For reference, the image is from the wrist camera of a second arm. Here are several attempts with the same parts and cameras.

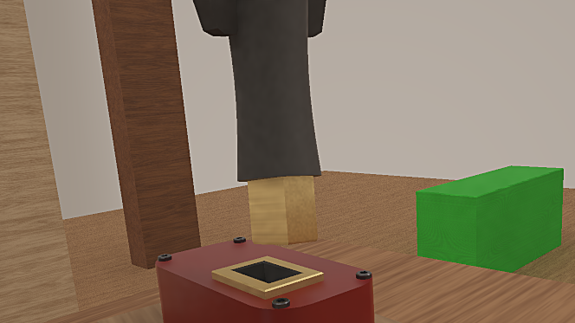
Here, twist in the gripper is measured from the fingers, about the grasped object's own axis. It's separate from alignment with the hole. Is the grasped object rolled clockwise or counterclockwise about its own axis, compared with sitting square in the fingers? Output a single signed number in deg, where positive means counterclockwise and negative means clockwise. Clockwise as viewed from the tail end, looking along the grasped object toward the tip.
0
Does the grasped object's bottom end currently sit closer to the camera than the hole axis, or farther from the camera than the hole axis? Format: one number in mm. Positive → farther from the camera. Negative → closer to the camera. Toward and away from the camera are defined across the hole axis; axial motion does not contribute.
+1.6
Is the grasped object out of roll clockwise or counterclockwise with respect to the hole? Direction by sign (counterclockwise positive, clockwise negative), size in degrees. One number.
0

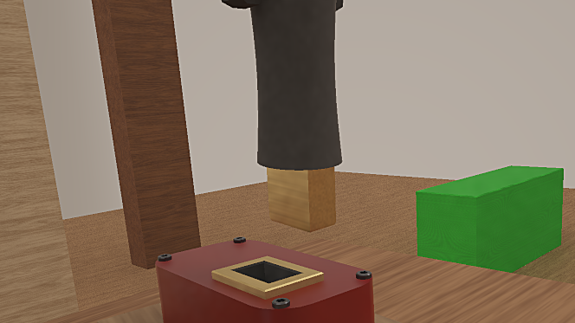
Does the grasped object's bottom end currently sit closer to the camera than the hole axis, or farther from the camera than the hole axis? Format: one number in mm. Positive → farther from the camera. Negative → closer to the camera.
+8.0
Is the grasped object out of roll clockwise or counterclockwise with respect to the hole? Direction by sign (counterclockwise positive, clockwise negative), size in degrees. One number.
+3

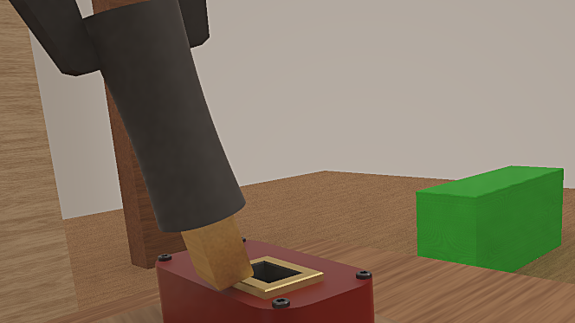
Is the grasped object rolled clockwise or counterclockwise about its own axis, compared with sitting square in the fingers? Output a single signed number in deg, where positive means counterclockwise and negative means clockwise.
-10
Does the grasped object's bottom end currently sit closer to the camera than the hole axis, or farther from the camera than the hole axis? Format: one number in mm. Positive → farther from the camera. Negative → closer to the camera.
-4.7
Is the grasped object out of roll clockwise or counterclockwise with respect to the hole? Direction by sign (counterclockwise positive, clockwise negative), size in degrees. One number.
-10

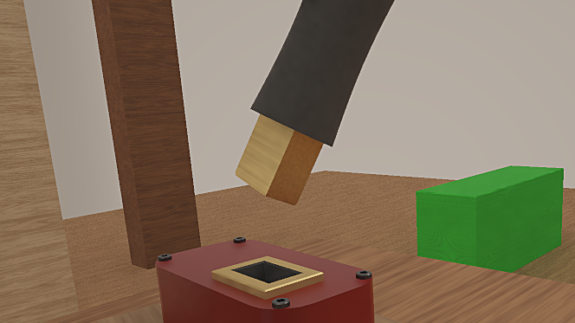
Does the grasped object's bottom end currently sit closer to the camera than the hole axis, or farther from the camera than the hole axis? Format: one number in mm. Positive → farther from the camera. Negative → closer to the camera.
-2.5
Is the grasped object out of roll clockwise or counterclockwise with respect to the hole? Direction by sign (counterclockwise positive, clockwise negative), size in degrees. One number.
-3

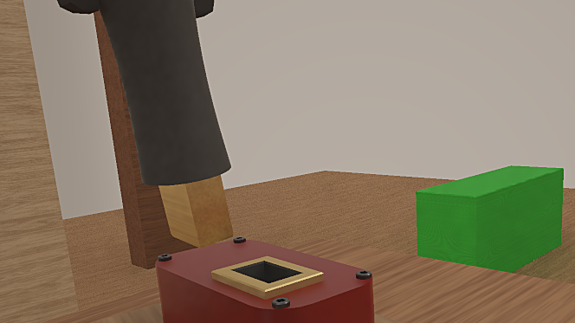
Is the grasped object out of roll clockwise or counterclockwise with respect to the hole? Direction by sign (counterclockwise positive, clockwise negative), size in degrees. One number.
-2

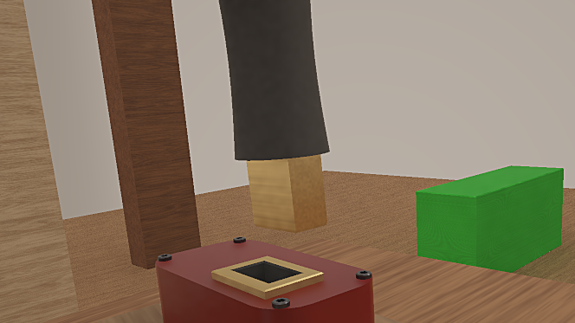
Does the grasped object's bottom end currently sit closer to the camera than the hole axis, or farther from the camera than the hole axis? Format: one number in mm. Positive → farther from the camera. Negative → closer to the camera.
-13.4
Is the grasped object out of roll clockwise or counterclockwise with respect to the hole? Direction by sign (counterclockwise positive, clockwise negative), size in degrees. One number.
+1

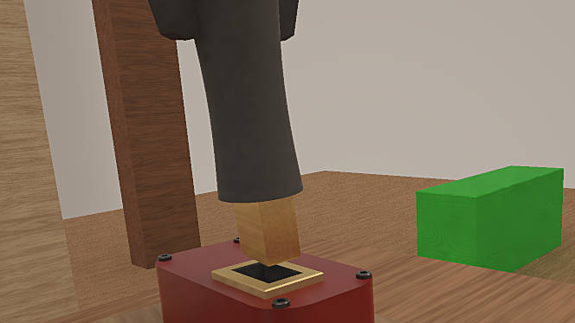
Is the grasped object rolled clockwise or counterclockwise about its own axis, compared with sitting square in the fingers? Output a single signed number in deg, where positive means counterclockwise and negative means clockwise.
-9
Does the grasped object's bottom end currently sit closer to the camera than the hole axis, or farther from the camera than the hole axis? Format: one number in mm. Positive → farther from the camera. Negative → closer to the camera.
+0.6
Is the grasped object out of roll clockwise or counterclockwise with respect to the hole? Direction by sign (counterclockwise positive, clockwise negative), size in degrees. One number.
-9

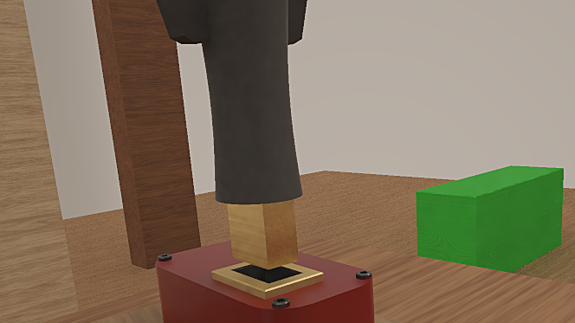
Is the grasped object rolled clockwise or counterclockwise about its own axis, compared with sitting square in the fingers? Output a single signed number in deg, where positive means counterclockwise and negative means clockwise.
0
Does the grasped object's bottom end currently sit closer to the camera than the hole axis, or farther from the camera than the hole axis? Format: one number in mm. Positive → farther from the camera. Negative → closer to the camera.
0.0
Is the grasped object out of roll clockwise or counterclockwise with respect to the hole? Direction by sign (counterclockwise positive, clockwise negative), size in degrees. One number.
0
